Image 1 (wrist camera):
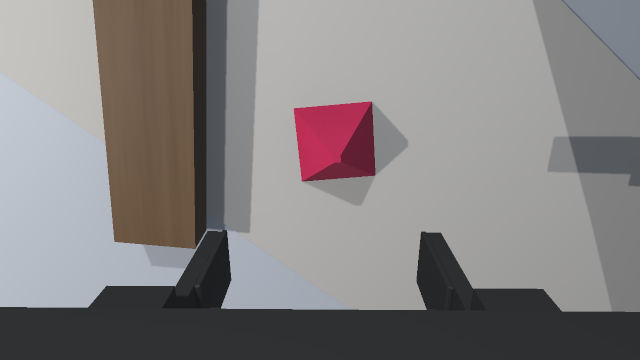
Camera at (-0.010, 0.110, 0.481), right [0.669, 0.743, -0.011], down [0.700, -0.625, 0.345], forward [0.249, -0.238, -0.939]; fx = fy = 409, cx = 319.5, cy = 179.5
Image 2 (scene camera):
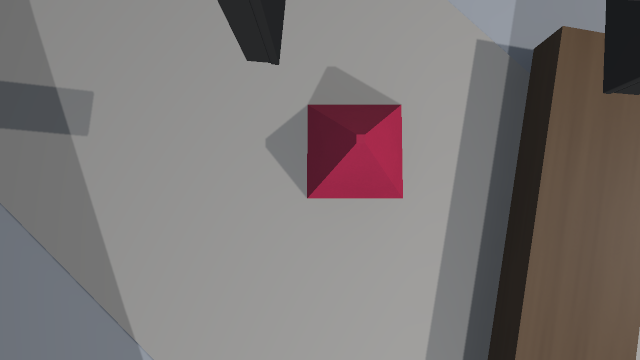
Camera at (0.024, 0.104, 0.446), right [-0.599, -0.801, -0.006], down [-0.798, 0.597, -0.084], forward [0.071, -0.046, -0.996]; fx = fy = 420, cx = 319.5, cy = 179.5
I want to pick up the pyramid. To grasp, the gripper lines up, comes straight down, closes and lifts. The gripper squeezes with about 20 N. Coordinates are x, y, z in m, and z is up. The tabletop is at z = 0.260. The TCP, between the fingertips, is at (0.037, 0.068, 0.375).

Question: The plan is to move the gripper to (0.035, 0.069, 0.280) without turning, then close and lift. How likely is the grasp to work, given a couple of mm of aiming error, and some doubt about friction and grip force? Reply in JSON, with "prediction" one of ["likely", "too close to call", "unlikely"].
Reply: {"prediction": "too close to call"}

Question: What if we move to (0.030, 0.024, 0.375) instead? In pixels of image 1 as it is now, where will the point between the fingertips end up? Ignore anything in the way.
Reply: (205, 321)

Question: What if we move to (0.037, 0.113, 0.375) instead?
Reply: (445, 160)
